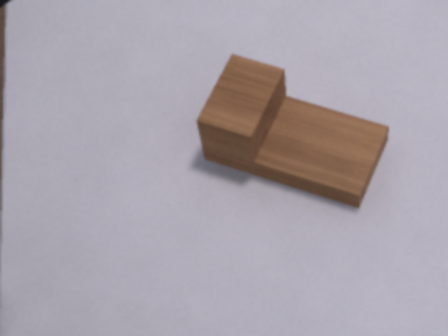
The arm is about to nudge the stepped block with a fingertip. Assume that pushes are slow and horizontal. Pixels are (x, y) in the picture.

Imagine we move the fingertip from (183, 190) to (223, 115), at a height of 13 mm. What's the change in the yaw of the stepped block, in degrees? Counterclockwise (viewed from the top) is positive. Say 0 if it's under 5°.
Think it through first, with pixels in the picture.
In the picture, it goes mostly up.
The center of mass is at (276, 129).
The push's line passes left of the center of mass.
Pushing up, left of the center of mass, turns it clockwise.
Answer: -38
